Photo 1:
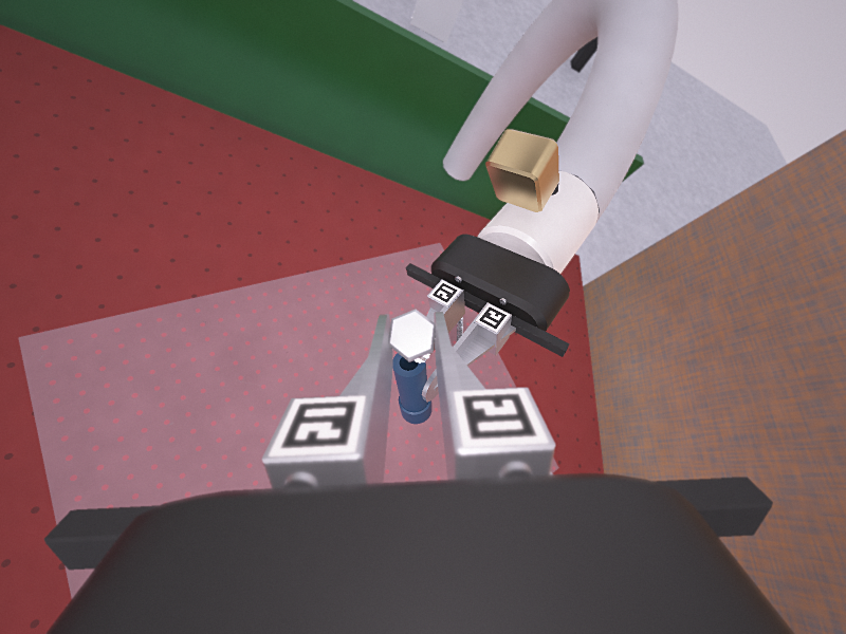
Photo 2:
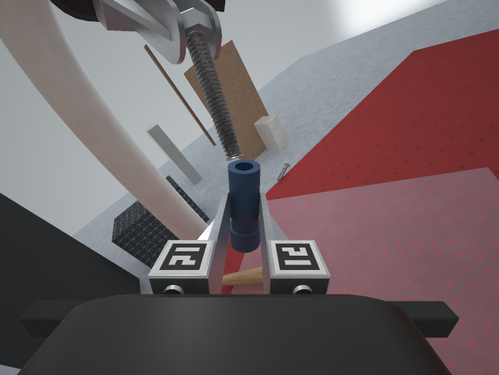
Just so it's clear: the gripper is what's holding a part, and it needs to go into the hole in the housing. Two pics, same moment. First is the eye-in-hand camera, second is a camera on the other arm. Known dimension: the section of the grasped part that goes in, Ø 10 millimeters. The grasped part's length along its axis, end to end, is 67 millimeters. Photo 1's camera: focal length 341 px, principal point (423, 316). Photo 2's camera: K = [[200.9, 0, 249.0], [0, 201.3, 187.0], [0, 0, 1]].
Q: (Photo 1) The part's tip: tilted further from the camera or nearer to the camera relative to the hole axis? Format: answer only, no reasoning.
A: Further
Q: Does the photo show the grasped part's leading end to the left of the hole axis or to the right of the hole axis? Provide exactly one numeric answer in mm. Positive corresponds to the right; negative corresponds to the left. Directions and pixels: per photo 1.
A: 7
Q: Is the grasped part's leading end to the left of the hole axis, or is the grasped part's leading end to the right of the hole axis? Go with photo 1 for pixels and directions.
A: Right
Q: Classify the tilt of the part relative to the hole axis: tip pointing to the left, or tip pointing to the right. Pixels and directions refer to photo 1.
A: Right
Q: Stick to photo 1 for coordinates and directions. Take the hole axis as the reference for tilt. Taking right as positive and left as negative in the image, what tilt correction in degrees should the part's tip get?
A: -2.8°
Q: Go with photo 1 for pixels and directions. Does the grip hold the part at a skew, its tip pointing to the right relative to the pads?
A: Yes
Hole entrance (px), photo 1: (408, 362)
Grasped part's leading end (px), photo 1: (420, 353)
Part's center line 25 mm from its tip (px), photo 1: (417, 348)
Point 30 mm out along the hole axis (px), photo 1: (403, 328)
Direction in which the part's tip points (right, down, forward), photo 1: [0.04, 0.20, 0.98]
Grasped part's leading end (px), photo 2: (235, 158)
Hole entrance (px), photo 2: (244, 166)
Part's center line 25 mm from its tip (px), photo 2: (219, 110)
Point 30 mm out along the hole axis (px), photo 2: (243, 109)
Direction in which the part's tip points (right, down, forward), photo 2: [0.31, 0.94, 0.16]
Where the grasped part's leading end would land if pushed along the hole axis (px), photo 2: (235, 170)
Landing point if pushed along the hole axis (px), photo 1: (421, 360)
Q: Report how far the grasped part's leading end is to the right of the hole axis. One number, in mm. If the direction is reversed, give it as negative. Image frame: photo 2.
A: -5
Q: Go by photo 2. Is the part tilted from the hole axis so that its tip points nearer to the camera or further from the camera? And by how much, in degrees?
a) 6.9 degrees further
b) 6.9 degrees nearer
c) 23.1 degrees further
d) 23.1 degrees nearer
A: d
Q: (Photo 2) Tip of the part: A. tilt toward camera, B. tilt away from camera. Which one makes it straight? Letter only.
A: B
